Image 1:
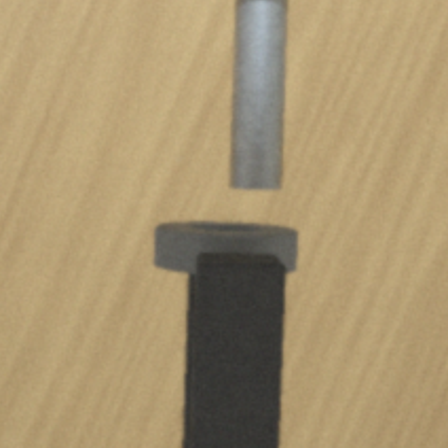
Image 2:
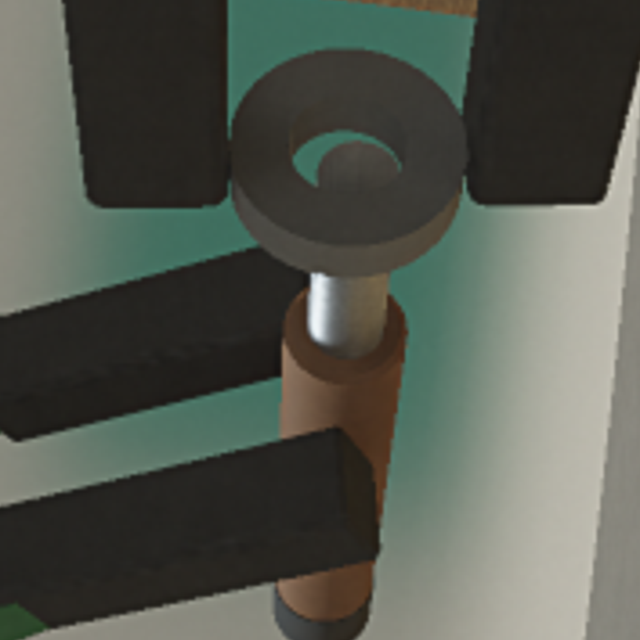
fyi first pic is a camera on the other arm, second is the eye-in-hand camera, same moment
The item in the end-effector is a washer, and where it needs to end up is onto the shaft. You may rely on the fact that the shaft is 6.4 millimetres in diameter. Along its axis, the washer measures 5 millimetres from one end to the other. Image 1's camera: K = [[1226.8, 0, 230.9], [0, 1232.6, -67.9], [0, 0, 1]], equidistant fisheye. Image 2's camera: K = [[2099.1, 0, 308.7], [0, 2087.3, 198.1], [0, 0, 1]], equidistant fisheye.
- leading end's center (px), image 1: (226,227)
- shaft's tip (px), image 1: (255,188)
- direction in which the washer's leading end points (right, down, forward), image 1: [0.04, -0.99, 0.14]
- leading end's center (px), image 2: (345,179)
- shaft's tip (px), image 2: (358,176)
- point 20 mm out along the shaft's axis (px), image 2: (372,15)
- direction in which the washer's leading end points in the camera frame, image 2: [-0.03, 0.53, 0.85]
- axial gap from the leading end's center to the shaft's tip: 5 mm
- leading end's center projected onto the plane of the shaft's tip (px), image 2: (342,213)
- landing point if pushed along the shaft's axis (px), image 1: (228,188)
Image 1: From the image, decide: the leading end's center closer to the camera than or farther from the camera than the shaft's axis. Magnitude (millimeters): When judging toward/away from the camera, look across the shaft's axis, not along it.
2 mm closer
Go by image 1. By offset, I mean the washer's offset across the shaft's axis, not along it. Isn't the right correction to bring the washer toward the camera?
No
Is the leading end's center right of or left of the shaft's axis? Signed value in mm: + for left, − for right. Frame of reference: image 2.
1
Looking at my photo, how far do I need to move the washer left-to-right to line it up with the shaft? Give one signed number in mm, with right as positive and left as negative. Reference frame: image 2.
+1 mm
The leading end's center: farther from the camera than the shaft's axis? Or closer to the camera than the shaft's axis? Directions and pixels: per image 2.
closer
